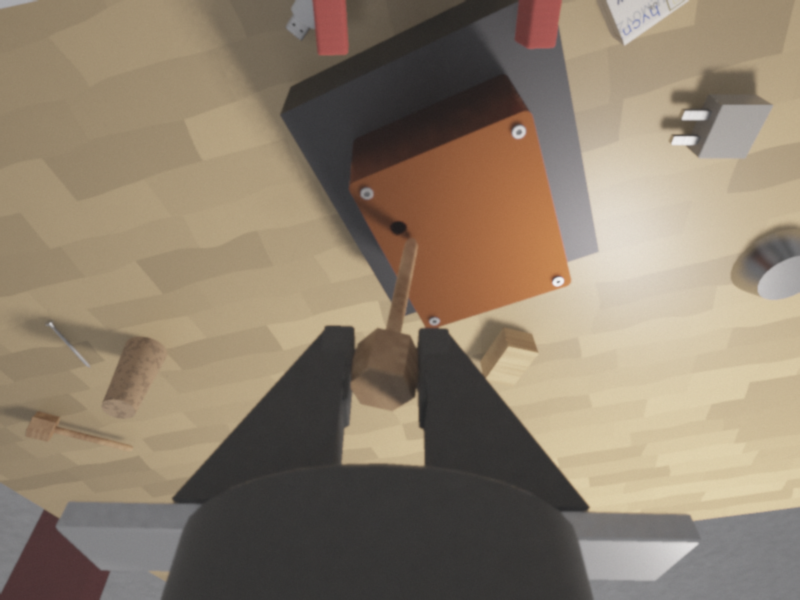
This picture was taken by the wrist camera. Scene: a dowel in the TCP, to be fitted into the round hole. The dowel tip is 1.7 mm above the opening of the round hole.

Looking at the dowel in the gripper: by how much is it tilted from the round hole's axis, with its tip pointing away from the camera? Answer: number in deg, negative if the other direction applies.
1
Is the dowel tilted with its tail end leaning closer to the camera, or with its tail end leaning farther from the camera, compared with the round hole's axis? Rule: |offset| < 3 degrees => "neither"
neither
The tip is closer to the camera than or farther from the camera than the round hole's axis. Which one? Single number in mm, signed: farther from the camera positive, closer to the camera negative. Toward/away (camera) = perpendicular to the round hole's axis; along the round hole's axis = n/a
5.3
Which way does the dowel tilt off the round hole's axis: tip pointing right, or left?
Right
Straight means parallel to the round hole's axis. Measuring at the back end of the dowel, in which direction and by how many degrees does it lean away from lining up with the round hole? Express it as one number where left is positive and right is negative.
+10°
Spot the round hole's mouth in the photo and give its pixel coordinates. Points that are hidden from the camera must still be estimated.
(398, 228)
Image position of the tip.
(411, 241)
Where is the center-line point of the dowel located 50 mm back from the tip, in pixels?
(393, 332)
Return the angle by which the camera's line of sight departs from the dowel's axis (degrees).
35 degrees
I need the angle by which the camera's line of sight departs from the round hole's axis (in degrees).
33 degrees
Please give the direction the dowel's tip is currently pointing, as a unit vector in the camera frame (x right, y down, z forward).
[0.15, -0.66, 0.73]
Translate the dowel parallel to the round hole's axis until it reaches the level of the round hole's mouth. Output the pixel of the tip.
(411, 238)
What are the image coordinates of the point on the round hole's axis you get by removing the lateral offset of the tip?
(398, 230)
